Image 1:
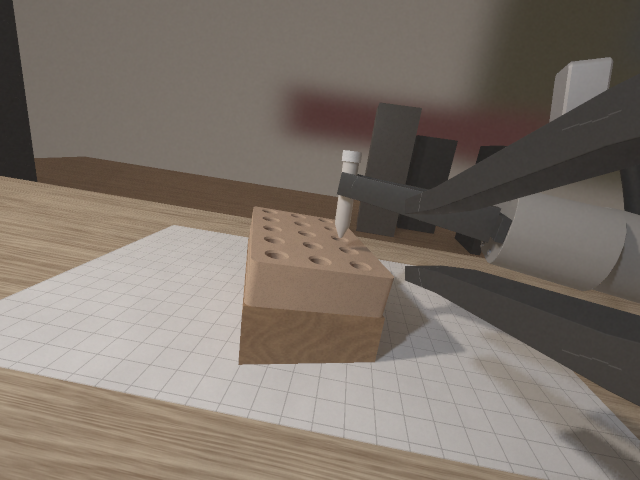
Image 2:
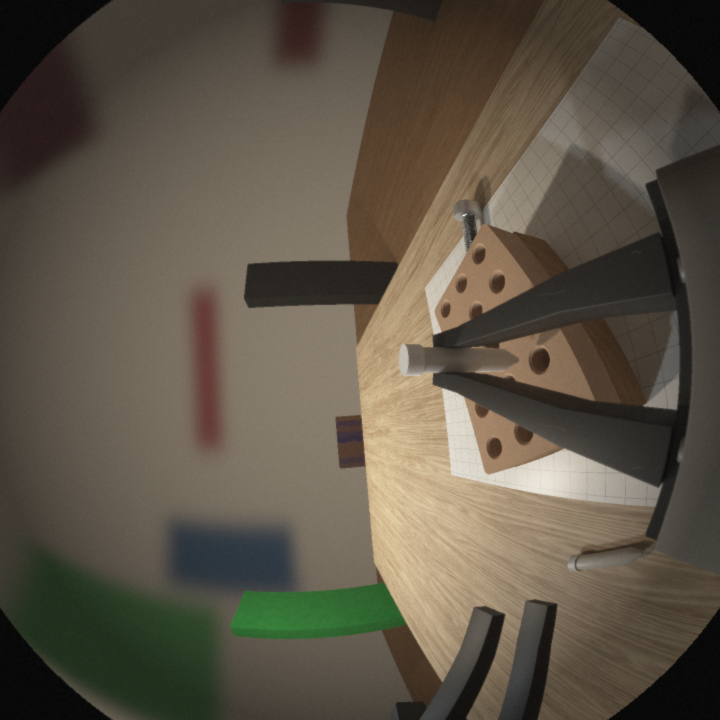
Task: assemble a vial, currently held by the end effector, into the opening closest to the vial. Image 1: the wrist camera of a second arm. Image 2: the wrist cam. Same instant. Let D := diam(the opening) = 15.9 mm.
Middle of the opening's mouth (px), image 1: (349, 250)
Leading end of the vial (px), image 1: (340, 237)
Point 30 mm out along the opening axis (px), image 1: (356, 220)
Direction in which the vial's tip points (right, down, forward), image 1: [-0.12, 0.96, 0.25]
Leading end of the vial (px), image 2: (517, 359)
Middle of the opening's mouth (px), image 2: (539, 359)
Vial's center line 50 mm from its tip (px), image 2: (452, 360)
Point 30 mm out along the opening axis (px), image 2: (508, 359)
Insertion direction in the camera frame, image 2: [0.97, 0.00, 0.24]
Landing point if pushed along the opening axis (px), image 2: (526, 359)
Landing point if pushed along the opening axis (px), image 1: (338, 247)
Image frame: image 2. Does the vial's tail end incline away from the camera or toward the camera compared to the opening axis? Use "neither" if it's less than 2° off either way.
Away
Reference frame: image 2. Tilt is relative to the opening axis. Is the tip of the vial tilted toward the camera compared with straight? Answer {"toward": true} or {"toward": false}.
{"toward": true}
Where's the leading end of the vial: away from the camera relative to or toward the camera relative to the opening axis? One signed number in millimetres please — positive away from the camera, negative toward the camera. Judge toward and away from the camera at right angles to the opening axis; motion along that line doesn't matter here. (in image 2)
11.2
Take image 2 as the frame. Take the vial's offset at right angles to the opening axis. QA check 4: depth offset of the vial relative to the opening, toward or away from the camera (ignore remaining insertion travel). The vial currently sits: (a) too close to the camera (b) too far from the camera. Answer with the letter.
b
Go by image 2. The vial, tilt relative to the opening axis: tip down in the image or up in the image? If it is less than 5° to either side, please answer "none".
none
